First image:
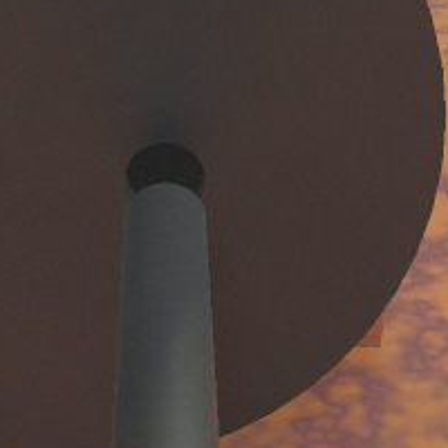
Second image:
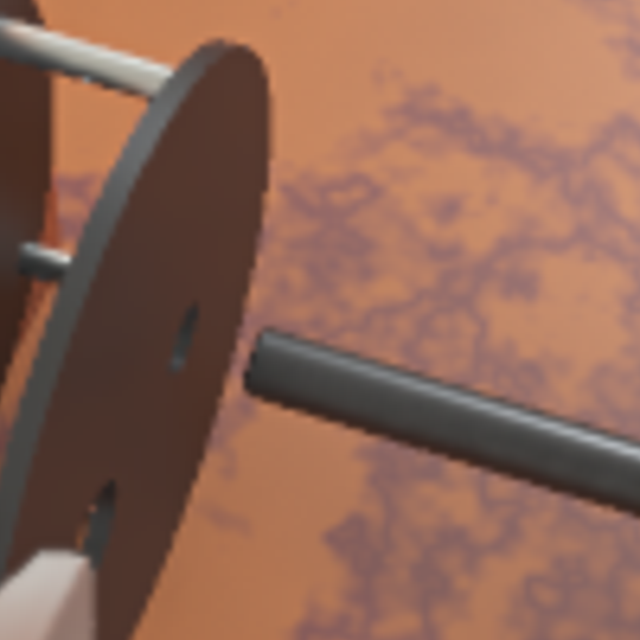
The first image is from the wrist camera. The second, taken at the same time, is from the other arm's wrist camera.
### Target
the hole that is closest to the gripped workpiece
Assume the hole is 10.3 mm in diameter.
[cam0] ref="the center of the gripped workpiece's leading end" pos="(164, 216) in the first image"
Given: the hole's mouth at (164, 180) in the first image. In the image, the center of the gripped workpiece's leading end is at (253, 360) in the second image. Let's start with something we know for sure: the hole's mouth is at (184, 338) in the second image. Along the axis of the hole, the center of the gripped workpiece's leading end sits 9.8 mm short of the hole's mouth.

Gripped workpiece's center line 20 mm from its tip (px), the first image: (165, 306)
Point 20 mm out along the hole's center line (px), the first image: (164, 259)
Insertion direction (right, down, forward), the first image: [0.00, -0.58, 0.81]
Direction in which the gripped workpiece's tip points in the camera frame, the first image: [0.00, -0.58, 0.81]
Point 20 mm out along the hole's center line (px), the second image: (326, 382)
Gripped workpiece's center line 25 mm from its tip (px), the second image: (433, 415)
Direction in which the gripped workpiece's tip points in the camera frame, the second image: [-0.95, -0.29, 0.13]
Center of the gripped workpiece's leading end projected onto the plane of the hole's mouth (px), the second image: (184, 338)
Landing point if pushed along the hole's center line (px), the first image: (164, 180)
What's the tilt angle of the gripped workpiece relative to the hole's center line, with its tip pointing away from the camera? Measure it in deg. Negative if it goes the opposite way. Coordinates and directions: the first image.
0.0
